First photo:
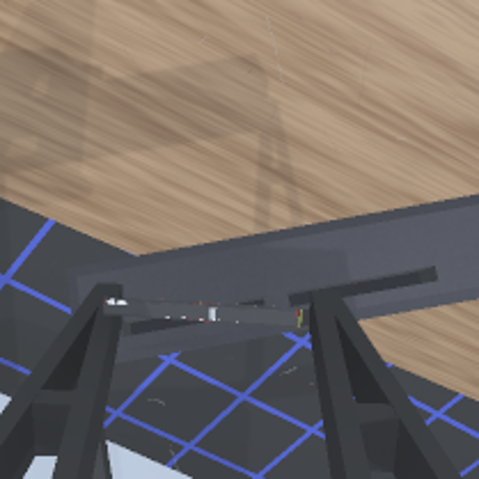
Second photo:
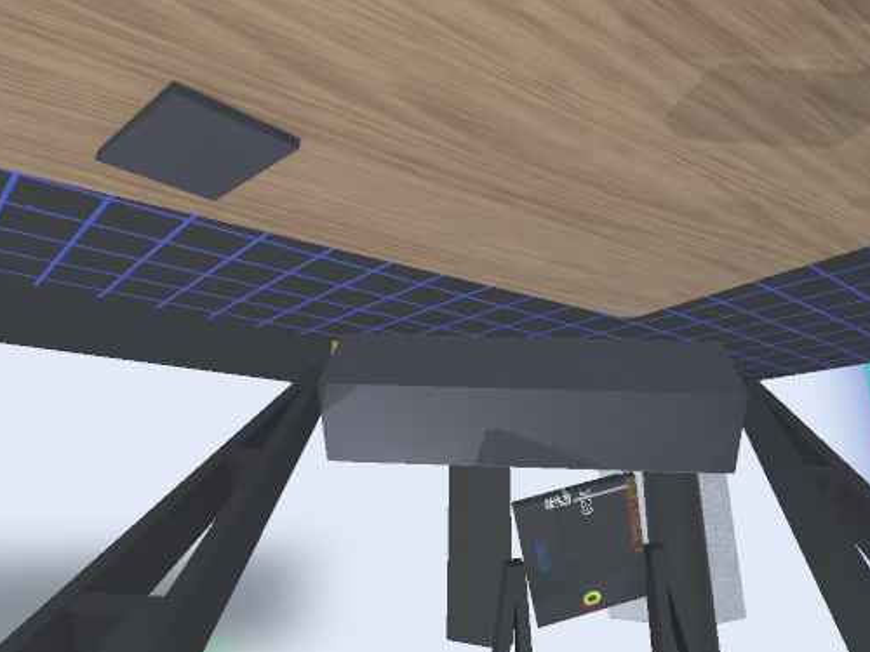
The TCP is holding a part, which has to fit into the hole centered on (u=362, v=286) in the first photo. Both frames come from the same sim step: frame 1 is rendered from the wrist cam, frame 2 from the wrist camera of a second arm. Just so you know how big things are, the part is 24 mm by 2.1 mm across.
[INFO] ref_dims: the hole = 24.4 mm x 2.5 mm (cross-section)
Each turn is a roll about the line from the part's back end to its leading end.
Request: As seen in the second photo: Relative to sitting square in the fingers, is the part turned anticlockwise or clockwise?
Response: Anticlockwise
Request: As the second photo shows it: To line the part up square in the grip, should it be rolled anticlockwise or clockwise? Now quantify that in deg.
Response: Clockwise, 2°
